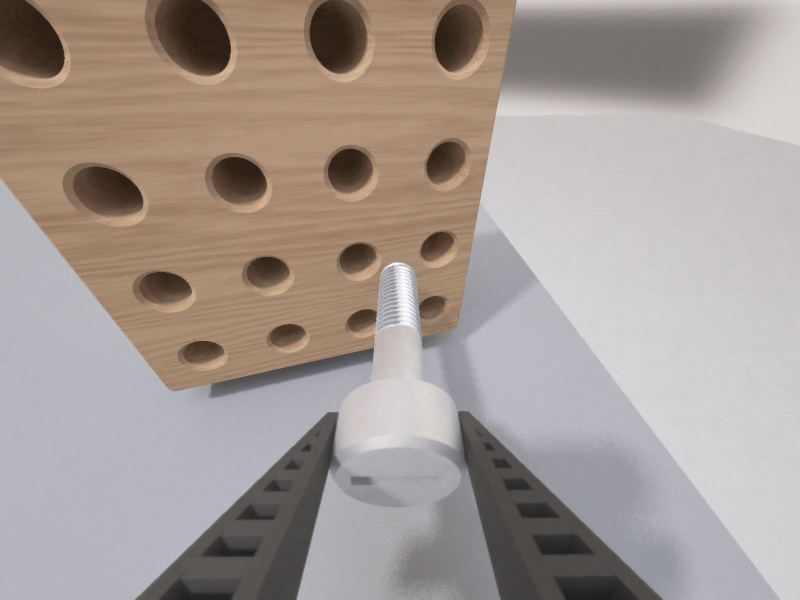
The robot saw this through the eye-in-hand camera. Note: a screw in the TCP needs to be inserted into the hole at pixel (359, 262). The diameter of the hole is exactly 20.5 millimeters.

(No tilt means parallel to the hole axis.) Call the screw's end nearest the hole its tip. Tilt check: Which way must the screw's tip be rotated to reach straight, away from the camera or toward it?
The tip must be rotated 10° toward the camera.

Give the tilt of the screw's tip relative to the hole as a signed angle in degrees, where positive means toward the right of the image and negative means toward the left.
+14°

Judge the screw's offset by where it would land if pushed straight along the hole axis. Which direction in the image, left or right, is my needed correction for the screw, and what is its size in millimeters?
Left, 16 mm

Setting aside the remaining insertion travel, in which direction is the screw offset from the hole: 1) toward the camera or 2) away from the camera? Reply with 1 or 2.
2

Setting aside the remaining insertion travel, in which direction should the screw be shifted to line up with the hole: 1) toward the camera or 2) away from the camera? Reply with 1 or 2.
1
